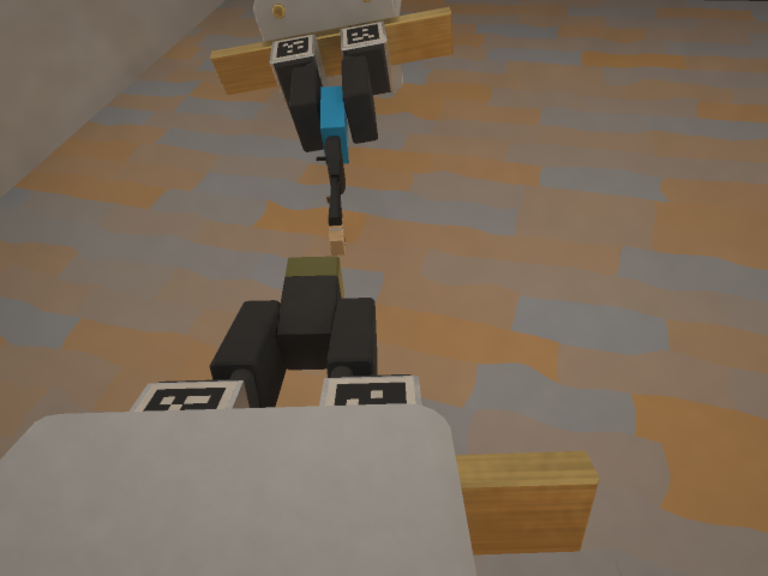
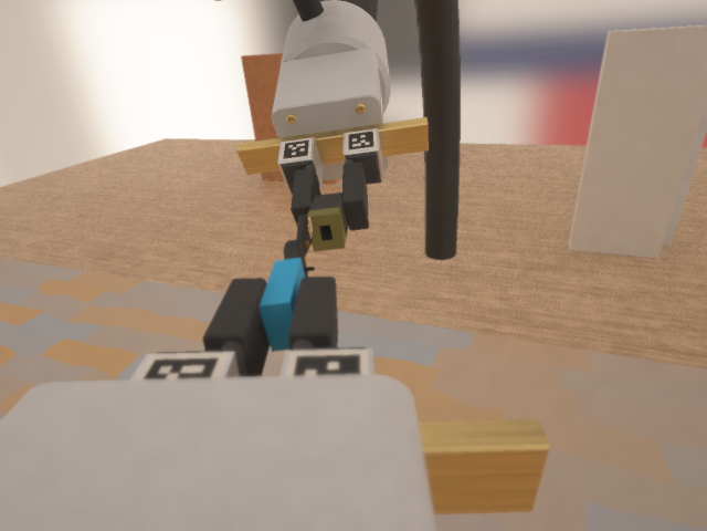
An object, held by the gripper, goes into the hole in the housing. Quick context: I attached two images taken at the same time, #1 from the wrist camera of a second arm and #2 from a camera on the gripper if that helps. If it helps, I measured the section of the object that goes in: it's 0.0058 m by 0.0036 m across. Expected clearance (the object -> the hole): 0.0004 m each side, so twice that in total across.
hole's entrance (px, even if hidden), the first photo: (317, 276)
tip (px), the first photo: (337, 248)
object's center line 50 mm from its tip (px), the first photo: (335, 136)
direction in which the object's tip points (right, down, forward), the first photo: [0.09, 0.79, -0.61]
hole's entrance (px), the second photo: (326, 233)
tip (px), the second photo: (307, 224)
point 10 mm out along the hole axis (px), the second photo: (323, 244)
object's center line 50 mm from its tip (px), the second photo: (290, 288)
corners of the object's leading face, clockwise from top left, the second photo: (301, 217), (310, 216), (312, 230), (303, 231)
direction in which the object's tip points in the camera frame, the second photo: [-0.02, -0.46, 0.89]
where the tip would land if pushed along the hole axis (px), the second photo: (308, 219)
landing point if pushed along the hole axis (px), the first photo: (336, 259)
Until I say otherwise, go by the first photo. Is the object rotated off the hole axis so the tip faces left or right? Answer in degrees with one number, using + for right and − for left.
4
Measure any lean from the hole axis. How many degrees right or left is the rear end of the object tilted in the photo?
4° left.
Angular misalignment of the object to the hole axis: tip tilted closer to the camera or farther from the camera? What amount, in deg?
farther, 1°
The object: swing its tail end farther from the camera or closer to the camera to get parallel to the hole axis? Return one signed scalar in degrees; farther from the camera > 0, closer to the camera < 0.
1
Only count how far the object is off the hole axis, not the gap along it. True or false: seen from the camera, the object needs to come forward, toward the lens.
False
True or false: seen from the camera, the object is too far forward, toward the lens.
True
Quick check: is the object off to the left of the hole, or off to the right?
It's off to the right.
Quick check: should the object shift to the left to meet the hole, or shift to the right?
It should shift to the left.
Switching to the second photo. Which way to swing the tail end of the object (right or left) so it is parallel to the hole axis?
left
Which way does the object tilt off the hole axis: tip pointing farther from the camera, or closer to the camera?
farther
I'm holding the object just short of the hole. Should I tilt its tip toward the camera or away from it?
Toward the camera.
